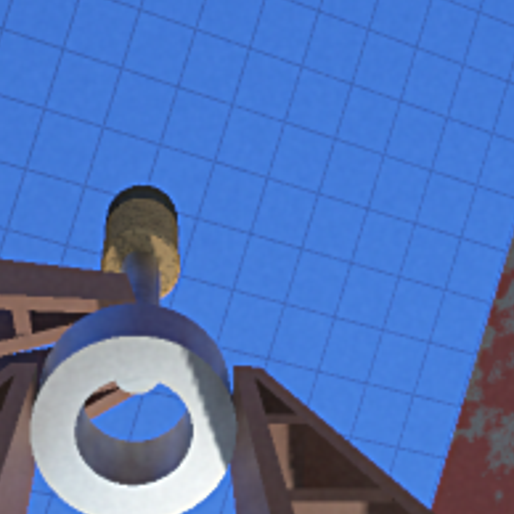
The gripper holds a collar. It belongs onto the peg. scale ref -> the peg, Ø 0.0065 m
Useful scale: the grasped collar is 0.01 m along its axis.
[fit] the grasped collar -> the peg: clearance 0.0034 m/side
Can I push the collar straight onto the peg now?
Yes. It's lined up and straight, so slide it straight on.
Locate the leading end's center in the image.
(135, 391)
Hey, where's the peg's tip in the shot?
(137, 371)
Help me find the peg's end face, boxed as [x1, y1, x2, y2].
[112, 348, 161, 393]
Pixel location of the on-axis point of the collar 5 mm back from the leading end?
(134, 411)
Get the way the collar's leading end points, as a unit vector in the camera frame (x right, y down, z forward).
[-0.05, -0.21, 0.98]
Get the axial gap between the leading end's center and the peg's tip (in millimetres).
10.0
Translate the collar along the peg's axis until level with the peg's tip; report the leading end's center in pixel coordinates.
(136, 356)
